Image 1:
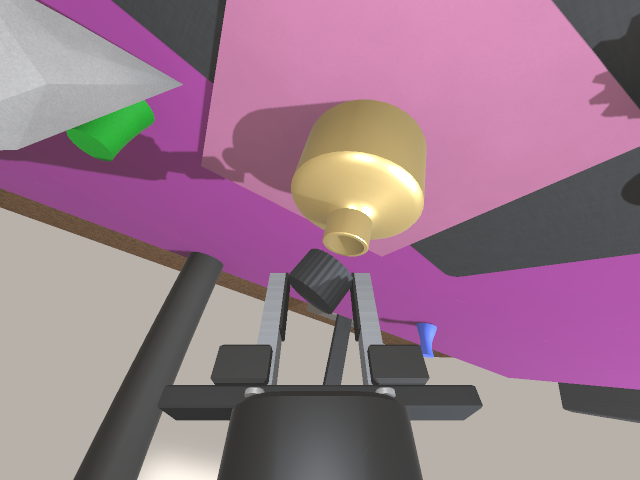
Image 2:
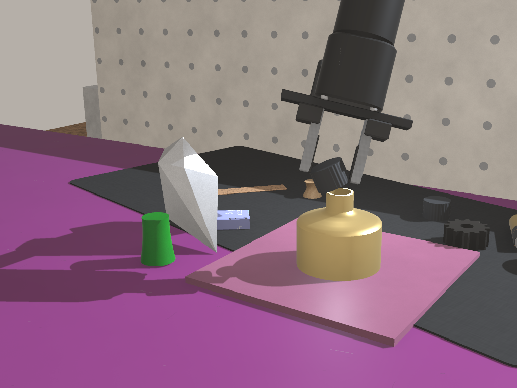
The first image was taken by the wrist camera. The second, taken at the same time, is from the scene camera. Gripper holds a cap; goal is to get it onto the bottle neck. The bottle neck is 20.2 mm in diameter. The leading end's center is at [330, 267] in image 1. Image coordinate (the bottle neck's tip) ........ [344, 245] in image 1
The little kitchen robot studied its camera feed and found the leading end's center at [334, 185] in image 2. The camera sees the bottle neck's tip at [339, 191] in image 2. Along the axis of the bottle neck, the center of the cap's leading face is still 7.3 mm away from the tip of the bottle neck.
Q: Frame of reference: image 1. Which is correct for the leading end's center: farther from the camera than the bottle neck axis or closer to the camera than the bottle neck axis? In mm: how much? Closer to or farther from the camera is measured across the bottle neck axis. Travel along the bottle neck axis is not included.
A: Farther, 10 mm
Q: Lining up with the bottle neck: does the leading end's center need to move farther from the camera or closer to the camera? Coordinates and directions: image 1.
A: Closer
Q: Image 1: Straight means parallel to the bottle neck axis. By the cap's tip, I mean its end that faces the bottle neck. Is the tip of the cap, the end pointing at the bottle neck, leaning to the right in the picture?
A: Yes
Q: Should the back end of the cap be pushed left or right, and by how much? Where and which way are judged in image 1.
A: Right, 23.9°
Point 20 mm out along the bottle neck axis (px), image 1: [335, 289]
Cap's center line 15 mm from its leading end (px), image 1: [310, 293]
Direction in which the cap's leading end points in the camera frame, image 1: [0.61, -0.69, 0.39]
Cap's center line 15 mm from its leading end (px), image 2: [325, 166]
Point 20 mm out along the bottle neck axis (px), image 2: [340, 164]
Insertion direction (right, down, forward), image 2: [0.01, 0.96, 0.29]
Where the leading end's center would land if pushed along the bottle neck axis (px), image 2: [333, 195]
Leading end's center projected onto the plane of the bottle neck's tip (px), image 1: [334, 253]
